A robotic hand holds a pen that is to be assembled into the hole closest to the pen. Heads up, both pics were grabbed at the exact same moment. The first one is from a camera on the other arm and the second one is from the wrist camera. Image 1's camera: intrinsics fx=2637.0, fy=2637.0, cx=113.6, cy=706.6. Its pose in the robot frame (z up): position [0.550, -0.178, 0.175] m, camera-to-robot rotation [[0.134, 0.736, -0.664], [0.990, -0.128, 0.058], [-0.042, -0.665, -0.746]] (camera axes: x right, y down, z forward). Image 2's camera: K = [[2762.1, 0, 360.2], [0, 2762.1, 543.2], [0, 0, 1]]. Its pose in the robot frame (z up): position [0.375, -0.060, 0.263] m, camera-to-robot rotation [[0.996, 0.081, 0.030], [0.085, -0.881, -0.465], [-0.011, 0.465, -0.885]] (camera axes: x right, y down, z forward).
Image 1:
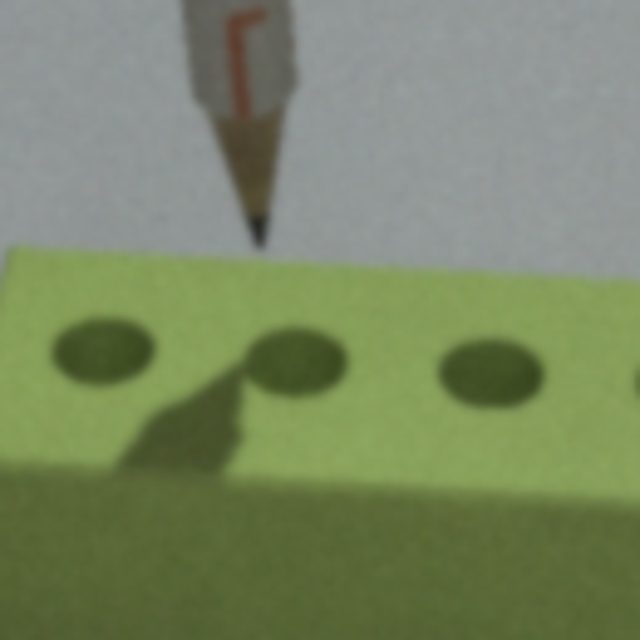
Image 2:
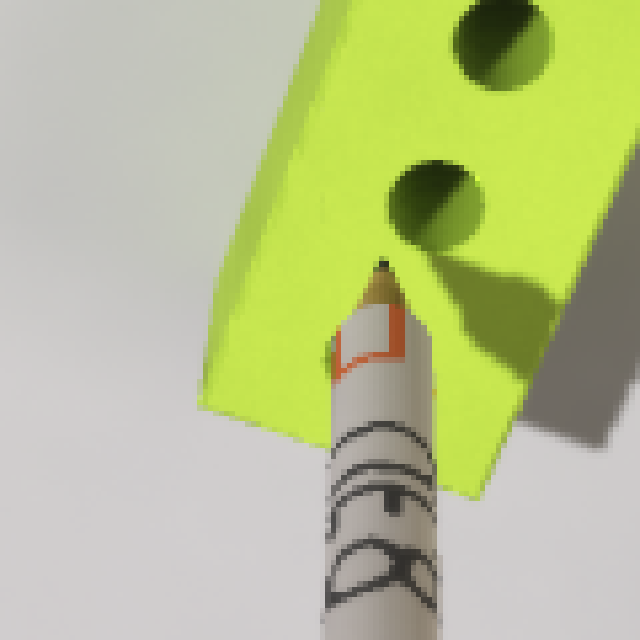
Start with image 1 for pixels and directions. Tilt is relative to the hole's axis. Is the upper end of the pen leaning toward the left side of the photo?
Yes
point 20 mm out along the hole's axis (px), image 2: [439, 294]
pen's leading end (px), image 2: [383, 261]
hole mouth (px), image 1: [295, 360]
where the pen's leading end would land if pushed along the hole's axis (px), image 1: [260, 328]
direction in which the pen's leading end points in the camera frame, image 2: [0.01, -0.54, 0.84]
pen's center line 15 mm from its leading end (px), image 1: [245, 94]
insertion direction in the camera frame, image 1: [0.04, 0.66, 0.75]
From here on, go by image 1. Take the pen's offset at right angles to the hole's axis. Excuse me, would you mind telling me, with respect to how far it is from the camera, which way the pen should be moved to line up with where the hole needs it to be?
Nearer the camera
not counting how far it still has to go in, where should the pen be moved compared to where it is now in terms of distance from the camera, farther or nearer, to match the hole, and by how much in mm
nearer, 4.1 mm
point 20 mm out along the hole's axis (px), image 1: [297, 161]
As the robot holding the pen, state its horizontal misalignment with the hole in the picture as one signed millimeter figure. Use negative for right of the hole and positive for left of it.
+2.9 mm
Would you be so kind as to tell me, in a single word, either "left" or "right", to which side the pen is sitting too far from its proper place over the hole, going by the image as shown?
left
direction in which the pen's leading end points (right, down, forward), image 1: [0.12, 0.65, 0.75]
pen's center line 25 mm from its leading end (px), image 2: [382, 403]
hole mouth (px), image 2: [436, 207]
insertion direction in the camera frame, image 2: [0.01, -0.47, 0.89]
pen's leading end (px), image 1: [260, 246]
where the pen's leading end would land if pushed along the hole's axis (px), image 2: [383, 225]
